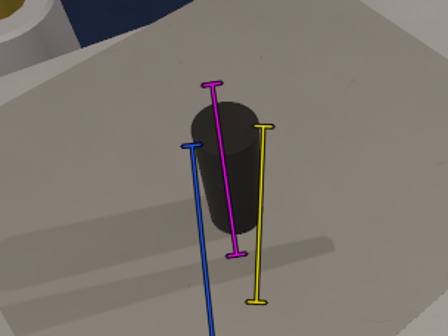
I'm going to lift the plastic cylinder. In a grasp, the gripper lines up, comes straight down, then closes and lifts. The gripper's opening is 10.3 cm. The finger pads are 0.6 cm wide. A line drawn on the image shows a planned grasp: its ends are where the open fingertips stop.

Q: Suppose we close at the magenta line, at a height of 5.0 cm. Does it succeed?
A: Yes
